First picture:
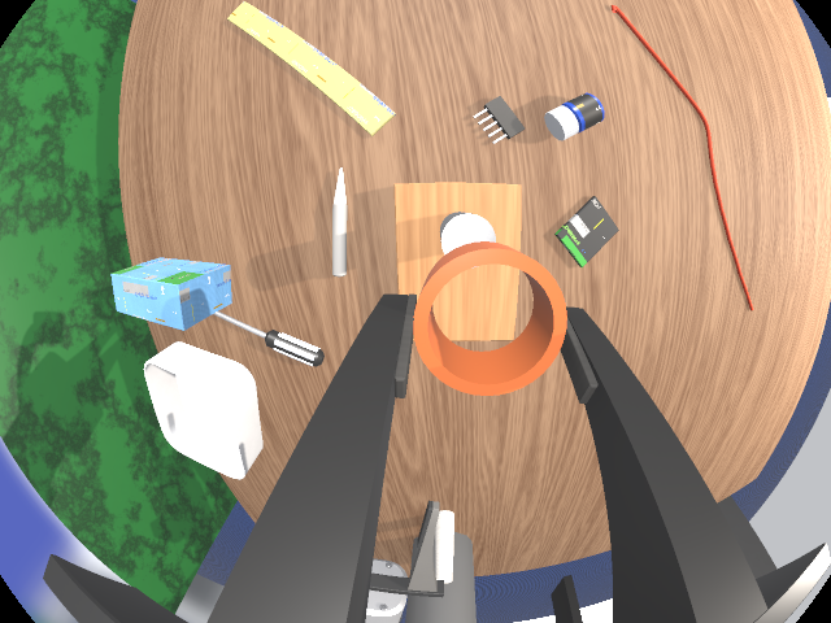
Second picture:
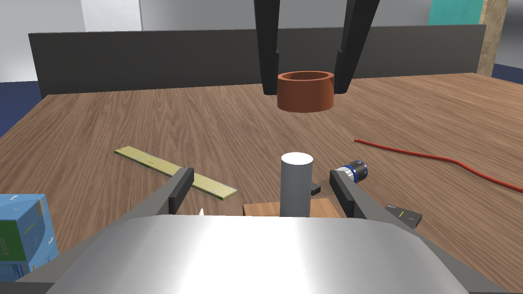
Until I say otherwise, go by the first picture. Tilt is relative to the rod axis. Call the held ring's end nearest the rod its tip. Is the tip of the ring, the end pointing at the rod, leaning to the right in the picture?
Yes
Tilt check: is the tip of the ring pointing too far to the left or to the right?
right
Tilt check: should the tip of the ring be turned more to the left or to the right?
left
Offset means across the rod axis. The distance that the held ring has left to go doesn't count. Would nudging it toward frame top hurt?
No
